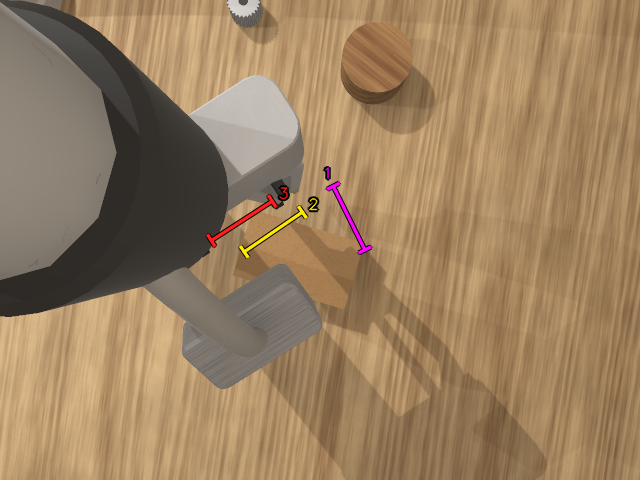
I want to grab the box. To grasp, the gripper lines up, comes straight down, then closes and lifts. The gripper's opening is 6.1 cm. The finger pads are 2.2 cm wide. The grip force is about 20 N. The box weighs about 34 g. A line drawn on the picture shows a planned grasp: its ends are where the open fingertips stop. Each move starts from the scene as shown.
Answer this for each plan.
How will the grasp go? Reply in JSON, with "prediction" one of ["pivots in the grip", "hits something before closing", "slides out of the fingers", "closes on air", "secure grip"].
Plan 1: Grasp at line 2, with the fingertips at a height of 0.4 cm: {"prediction": "hits something before closing"}
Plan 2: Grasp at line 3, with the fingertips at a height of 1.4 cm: {"prediction": "slides out of the fingers"}
